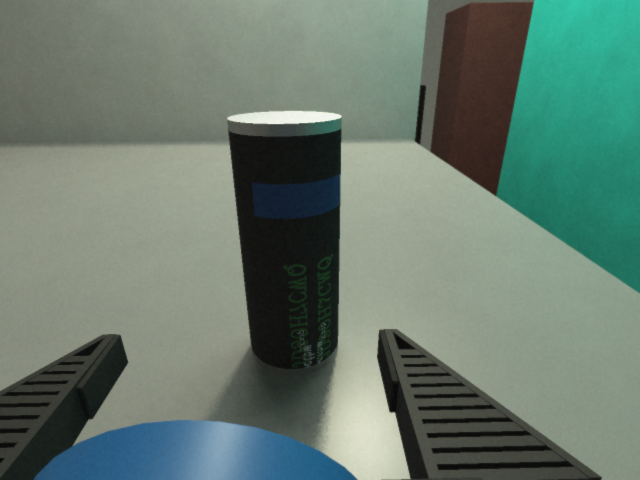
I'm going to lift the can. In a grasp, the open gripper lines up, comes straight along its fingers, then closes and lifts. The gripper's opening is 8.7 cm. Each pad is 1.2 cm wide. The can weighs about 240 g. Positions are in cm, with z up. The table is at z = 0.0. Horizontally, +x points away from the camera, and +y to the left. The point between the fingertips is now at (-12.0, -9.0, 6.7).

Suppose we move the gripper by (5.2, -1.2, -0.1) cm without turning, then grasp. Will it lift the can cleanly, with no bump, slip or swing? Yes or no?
No

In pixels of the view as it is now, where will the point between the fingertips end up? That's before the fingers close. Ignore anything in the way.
(295, 274)

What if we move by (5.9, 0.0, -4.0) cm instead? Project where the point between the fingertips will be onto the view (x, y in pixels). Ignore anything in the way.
(276, 331)

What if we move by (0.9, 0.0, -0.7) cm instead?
(257, 343)

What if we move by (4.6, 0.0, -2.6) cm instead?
(272, 324)

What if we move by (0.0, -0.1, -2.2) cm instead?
(259, 392)

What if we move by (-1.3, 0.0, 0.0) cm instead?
(245, 373)

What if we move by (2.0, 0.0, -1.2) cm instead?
(262, 335)

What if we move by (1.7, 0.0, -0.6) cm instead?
(260, 328)
